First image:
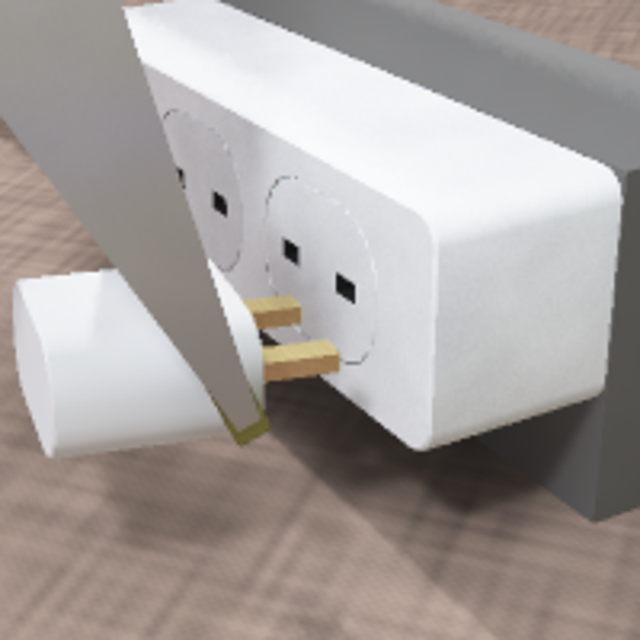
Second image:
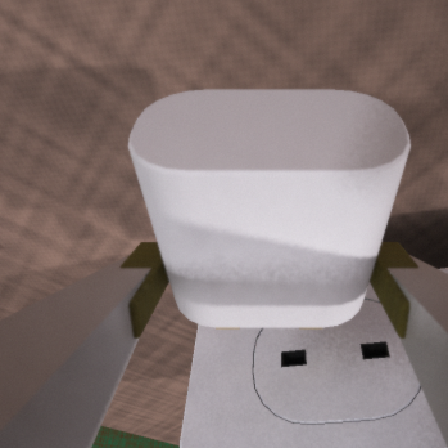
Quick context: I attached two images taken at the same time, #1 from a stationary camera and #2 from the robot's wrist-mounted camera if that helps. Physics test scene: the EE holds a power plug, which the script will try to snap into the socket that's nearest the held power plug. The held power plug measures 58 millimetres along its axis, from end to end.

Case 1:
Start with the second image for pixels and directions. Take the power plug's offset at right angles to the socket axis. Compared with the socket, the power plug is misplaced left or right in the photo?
Left
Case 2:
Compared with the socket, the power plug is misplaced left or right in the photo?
Left
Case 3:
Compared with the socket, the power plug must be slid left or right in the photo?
Right
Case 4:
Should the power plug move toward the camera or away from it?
toward
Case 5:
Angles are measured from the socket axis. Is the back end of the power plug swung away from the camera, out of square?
No
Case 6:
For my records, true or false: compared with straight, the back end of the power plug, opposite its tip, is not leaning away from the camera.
True
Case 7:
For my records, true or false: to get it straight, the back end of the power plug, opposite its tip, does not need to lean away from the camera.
False
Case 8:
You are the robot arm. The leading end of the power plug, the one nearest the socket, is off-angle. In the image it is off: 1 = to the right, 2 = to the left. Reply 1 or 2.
2
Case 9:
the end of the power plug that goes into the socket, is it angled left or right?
left
